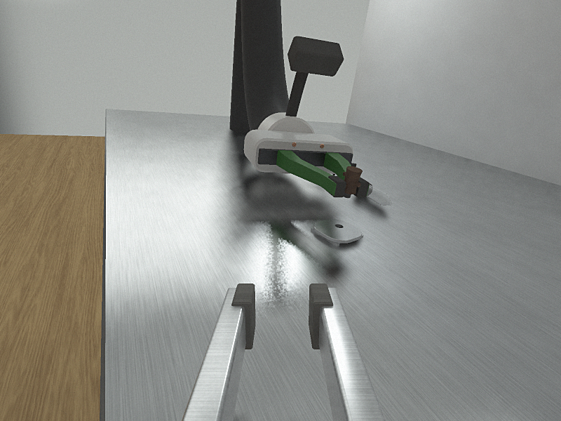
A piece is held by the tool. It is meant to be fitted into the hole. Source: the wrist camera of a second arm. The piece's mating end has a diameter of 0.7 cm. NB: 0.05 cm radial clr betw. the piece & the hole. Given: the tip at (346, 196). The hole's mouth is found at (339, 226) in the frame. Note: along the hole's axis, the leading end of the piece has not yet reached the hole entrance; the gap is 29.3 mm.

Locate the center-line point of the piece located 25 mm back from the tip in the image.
(354, 169)
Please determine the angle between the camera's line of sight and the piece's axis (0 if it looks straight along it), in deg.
68 degrees
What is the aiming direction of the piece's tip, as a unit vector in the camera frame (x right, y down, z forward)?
[-0.17, 0.87, 0.47]
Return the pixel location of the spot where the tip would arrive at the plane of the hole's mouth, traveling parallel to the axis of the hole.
(339, 226)
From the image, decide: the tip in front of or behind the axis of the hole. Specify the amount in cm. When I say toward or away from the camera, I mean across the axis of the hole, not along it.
Hard to tell from this view: probably between 0.60 cm in front and 0.40 cm behind. A closer look or another angle would help.
